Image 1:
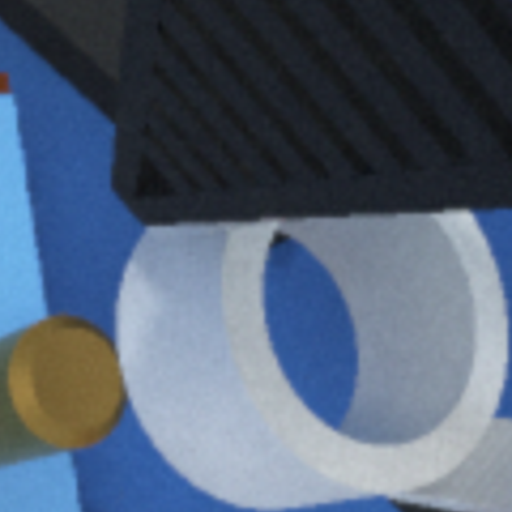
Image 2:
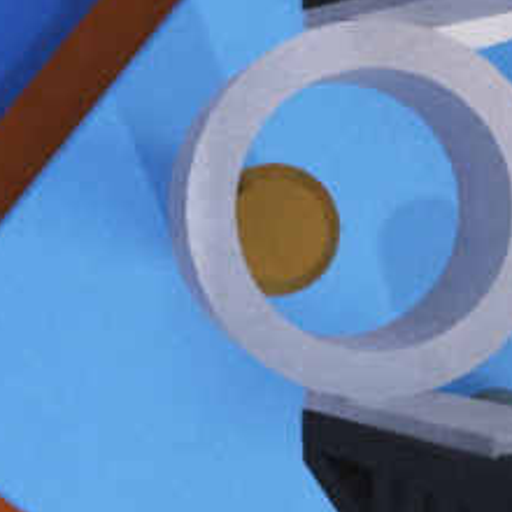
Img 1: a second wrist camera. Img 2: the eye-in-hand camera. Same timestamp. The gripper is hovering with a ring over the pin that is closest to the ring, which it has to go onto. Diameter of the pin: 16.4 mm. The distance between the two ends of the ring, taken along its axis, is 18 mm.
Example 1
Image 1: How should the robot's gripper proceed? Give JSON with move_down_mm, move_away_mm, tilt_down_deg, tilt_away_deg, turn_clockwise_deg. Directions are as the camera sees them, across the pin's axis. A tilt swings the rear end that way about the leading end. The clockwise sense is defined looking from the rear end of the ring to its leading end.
{"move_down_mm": -2.4, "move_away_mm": -0.9, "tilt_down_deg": 0, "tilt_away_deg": 0, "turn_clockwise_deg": 0}
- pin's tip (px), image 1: (77, 378)
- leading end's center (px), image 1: (260, 344)
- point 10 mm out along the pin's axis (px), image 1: (118, 365)
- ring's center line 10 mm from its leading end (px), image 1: (319, 326)
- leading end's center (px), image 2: (337, 209)
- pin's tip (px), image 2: (277, 230)
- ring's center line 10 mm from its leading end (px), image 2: (357, 209)
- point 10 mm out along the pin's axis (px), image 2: (290, 231)
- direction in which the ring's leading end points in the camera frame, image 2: [-0.23, 0.00, 0.97]
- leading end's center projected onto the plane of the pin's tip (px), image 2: (280, 209)
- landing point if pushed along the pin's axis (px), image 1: (89, 395)
